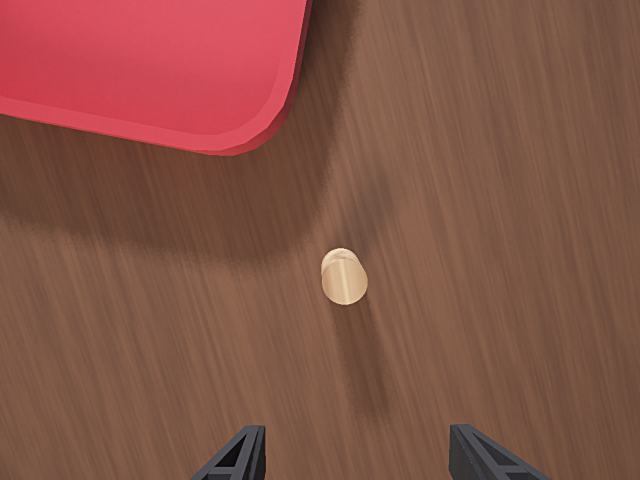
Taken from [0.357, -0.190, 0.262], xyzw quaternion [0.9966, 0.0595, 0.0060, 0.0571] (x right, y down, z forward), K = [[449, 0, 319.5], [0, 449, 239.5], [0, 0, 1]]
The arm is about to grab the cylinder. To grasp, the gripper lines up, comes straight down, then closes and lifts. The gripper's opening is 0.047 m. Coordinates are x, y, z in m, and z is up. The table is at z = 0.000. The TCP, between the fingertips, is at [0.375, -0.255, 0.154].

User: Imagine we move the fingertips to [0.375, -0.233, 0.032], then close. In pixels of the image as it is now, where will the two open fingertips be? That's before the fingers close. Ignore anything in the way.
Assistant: [296, 274] and [387, 274]

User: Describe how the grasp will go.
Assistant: It's held firmly, and lifts cleanly.
